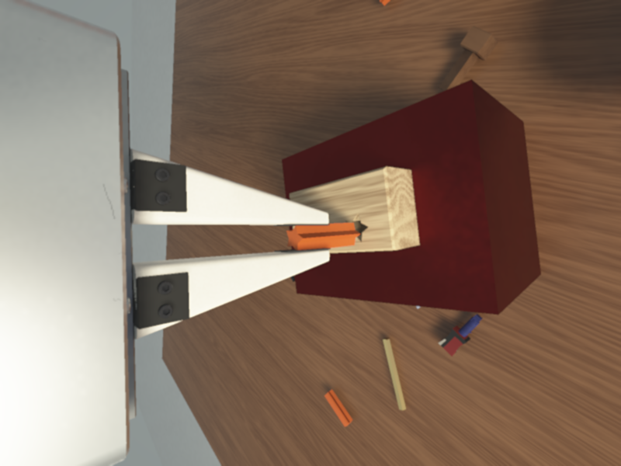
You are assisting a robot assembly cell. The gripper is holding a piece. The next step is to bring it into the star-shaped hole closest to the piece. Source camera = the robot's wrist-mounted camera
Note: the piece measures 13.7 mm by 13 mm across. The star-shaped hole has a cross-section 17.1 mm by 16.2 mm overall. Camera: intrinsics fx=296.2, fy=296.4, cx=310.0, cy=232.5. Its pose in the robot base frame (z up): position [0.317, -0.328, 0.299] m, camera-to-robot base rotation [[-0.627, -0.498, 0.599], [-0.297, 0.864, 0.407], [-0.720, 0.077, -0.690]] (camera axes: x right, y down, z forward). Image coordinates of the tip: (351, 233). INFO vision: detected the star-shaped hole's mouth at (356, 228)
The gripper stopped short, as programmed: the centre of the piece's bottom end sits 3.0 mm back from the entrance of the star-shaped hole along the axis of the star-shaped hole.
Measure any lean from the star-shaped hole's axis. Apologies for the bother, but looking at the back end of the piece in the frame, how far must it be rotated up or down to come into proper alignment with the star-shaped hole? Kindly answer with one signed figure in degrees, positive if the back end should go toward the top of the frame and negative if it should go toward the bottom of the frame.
-2°

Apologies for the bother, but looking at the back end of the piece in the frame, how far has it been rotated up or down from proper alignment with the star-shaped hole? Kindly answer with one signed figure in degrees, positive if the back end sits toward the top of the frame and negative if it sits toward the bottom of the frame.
+2°

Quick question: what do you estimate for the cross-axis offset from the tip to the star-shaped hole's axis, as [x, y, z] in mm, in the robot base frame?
[0.3, -3.7, 0.0]

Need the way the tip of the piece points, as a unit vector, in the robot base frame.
[-0.03, 0.02, -1.00]

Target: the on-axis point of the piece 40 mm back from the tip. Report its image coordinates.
(302, 237)

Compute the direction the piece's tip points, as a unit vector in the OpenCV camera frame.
[0.73, -0.05, 0.68]

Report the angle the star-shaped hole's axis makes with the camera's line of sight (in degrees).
38°

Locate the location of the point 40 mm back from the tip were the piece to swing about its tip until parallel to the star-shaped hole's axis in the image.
(303, 240)

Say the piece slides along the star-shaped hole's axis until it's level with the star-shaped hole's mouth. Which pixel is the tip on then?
(354, 233)

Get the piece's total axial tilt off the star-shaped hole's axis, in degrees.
2°
